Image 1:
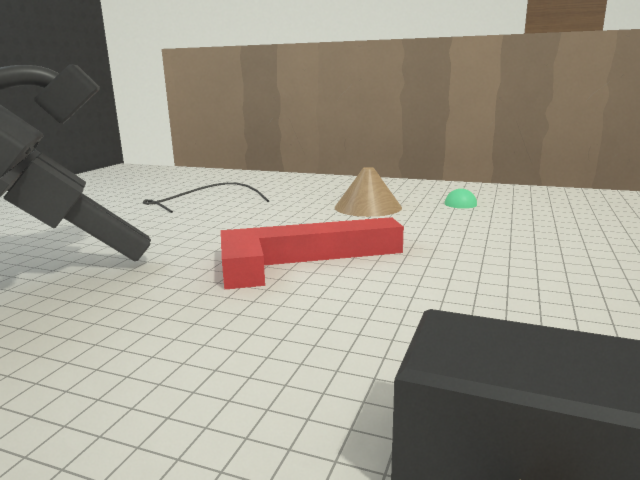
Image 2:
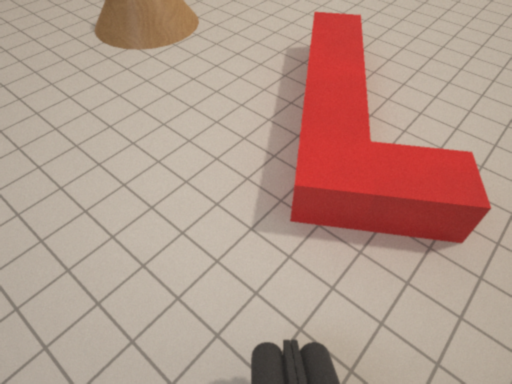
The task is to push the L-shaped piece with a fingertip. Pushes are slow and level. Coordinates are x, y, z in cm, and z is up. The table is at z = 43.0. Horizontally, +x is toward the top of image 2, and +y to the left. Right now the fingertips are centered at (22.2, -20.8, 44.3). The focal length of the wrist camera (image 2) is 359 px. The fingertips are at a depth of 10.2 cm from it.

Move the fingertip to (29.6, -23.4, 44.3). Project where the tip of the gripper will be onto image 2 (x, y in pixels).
(340, 179)

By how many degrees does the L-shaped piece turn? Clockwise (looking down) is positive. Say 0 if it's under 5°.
0
